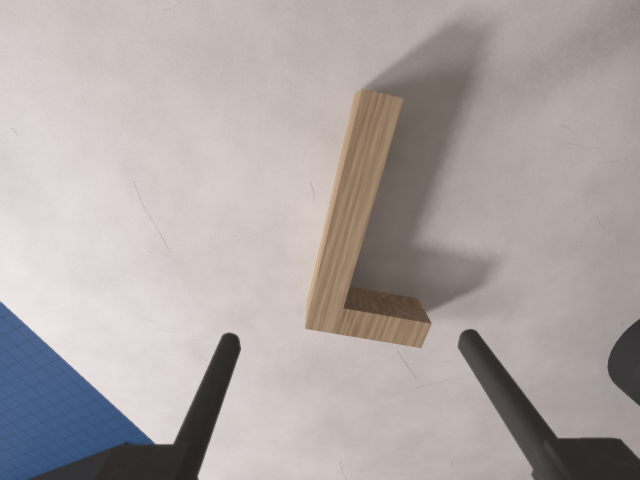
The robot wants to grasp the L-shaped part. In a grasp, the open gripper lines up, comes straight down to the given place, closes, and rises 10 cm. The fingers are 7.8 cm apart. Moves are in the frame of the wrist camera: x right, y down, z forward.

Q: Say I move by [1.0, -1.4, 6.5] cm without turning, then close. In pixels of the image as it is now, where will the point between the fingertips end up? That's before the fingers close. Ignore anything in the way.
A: [354, 276]

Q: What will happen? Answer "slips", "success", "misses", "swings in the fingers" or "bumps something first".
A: success
